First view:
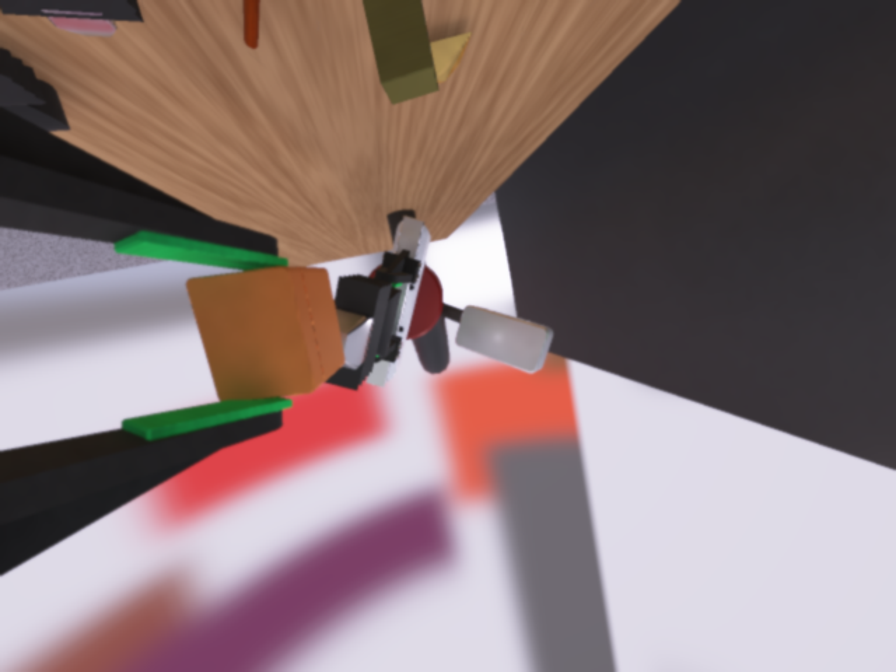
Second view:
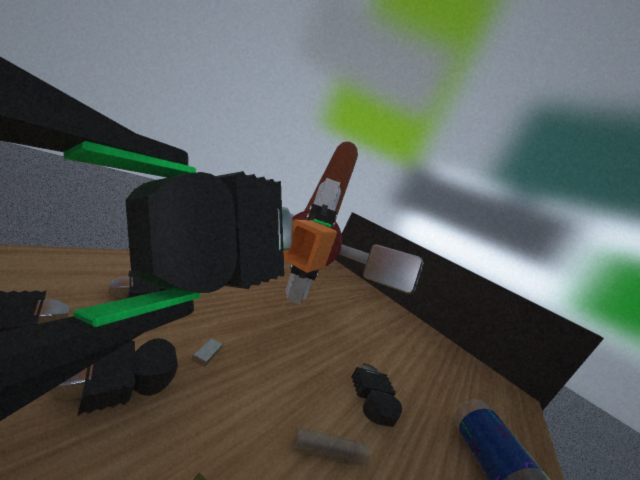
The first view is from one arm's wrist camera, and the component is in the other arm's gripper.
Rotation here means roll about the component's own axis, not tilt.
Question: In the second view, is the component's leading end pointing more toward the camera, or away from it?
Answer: away
